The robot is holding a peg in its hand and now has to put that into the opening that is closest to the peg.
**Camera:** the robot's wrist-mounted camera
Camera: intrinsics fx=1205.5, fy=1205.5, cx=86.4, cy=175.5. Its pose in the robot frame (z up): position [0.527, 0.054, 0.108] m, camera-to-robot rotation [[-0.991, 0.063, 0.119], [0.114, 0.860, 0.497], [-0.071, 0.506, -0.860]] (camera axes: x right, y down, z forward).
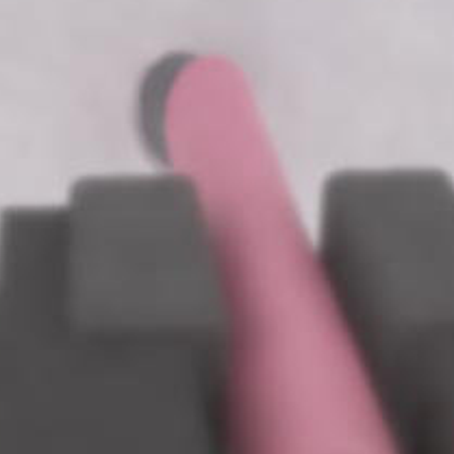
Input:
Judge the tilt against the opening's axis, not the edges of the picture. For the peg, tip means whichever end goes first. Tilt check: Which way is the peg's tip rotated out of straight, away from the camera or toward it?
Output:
The tip is rotated 5° away from the camera.
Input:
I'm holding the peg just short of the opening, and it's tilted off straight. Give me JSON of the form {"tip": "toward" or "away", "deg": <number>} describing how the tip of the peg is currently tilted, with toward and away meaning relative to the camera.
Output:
{"tip": "away", "deg": 5}
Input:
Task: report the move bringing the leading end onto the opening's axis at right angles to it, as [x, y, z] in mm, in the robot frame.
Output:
[1.8, 0.5, 0.0]
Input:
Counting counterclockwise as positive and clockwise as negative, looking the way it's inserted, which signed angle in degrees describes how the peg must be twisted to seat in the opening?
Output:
13°
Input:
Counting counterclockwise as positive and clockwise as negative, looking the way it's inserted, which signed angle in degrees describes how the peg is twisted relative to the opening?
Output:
-13°
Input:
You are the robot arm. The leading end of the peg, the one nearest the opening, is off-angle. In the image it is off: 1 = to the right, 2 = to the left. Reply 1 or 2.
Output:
2
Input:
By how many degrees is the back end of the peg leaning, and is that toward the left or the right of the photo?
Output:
5°, toward the right.
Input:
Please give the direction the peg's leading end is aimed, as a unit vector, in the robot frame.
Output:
[0.09, 0.09, -0.99]
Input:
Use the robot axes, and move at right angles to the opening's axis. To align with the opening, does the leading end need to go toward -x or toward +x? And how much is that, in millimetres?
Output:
2 mm +x
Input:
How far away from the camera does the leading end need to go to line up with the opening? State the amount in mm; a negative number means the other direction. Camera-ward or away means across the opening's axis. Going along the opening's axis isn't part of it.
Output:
+1
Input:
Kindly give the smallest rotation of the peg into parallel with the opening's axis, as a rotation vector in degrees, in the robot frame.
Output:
[-5, 5, 0]
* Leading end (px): [210, 119]
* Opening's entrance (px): [187, 121]
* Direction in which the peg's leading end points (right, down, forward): [-0.01, -0.42, 0.91]
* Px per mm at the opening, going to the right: 12.9
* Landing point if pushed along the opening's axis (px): [210, 114]
